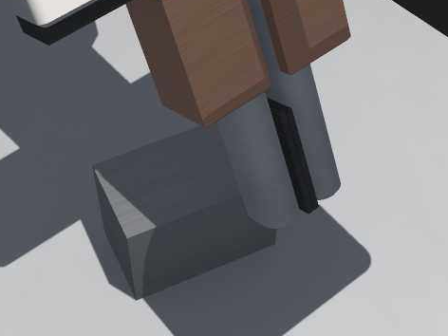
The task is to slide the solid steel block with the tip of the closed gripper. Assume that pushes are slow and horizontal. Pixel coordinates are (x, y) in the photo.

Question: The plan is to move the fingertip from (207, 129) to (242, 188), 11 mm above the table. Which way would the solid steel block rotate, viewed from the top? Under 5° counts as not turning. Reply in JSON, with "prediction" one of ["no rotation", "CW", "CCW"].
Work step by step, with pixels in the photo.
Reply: In the photo, it goes mostly down.
The center of mass is at (187, 206). Projected to the push's height, it's at (188, 221).
The push's line passes right of the center of mass.
Pushing down, right of the center of mass, turns it clockwise.
Answer: {"prediction": "CW"}
